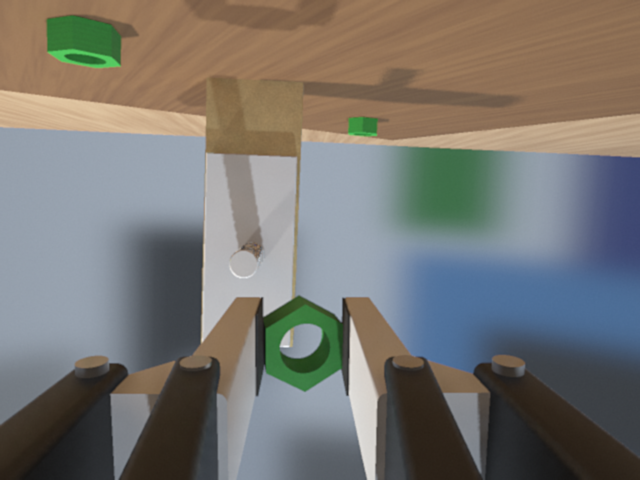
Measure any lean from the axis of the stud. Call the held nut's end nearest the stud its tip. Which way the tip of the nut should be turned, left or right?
It should be turned to the right.
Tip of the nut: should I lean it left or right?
Right.
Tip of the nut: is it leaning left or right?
Left.
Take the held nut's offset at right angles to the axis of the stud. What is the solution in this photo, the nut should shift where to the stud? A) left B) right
A
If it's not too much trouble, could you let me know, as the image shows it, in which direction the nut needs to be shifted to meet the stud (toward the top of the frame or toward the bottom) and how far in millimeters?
Toward the top of the frame, 8.9 mm
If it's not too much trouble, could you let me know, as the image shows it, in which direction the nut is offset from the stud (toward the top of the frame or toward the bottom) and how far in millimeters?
Toward the bottom of the frame, 8.9 mm
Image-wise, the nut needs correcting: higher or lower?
Higher
